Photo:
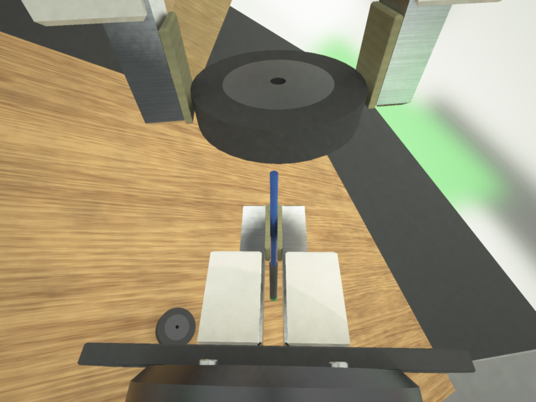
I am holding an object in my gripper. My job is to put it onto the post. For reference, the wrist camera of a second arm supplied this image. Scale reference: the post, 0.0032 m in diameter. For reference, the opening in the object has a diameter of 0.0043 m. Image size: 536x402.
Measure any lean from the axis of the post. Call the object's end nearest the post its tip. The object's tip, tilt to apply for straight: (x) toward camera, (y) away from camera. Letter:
x

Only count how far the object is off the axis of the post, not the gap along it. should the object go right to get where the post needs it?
no

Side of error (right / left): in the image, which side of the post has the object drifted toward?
Right
